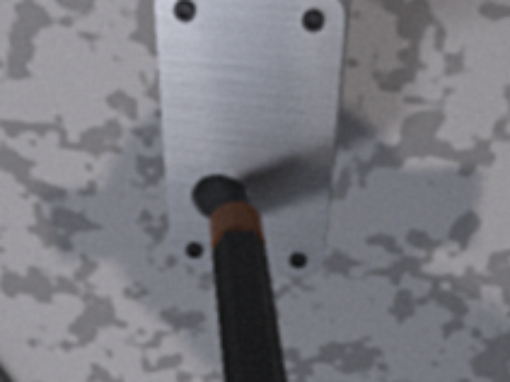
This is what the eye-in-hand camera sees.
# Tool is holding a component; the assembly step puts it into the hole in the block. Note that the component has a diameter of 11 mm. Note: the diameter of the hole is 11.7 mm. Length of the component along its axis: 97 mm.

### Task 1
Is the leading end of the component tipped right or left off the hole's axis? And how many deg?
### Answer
11° left
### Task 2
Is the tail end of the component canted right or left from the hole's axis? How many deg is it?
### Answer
11° right
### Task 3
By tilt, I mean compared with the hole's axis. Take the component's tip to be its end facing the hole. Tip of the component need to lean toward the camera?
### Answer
Yes
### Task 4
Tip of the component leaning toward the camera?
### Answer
No
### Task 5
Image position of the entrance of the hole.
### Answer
(220, 198)
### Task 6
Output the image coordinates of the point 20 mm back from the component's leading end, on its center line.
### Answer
(243, 283)
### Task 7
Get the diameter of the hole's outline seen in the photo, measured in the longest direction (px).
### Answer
56
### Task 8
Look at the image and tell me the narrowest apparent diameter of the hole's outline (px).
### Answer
44
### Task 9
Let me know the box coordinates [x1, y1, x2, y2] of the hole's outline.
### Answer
[193, 175, 248, 221]
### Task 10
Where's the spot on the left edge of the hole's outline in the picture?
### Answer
(193, 192)
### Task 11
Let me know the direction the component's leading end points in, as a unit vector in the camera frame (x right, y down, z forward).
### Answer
[-0.08, -0.70, 0.70]
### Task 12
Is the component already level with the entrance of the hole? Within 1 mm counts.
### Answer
No
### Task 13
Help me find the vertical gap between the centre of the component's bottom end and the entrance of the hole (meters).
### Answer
0.0066
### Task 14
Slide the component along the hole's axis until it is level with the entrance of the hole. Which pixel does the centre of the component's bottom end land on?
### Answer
(239, 201)
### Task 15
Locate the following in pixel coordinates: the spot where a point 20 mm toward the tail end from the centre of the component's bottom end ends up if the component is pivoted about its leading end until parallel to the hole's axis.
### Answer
(220, 288)
